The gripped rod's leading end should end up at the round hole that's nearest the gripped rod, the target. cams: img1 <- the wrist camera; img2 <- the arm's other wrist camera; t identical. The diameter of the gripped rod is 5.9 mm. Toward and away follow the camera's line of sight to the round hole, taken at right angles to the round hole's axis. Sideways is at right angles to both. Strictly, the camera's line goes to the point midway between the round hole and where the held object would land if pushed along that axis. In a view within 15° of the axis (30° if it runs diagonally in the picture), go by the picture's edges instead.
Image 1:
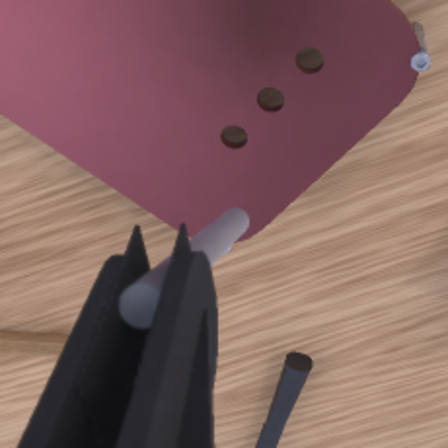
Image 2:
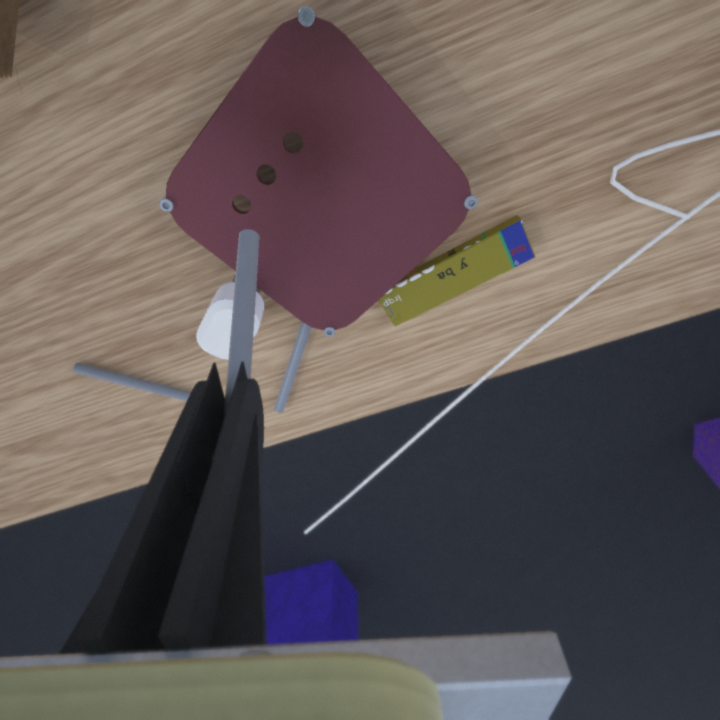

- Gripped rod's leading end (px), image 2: (249, 236)
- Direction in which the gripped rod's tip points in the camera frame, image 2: [-0.05, -0.89, 0.46]
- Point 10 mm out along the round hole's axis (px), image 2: (262, 181)
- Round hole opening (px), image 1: (270, 100)
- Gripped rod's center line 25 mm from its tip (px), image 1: (211, 243)
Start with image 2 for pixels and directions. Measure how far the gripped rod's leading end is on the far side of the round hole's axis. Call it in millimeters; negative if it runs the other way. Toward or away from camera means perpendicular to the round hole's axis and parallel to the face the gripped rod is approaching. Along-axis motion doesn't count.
0
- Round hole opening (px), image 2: (266, 174)
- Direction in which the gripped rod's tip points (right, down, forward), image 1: [-0.01, -0.15, 0.99]
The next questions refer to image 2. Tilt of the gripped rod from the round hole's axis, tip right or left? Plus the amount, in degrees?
14 deg left
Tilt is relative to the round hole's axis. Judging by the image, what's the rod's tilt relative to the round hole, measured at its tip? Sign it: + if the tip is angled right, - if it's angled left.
-14°
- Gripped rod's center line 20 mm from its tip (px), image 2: (245, 292)
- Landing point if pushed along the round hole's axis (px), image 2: (273, 179)
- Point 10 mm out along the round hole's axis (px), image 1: (267, 117)
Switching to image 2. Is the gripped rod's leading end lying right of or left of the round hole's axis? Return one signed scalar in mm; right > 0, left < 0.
3
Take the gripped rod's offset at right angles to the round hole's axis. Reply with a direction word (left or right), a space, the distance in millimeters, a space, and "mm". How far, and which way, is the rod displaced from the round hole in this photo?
right 3 mm
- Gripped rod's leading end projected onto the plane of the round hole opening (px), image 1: (260, 94)
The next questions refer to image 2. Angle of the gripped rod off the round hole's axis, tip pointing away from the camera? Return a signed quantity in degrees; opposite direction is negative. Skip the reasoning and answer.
-23
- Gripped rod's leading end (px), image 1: (235, 221)
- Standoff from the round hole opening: 60 mm
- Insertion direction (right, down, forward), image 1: [-0.03, -0.58, 0.81]
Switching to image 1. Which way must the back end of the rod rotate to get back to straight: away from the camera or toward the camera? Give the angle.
Away from the camera, 26°
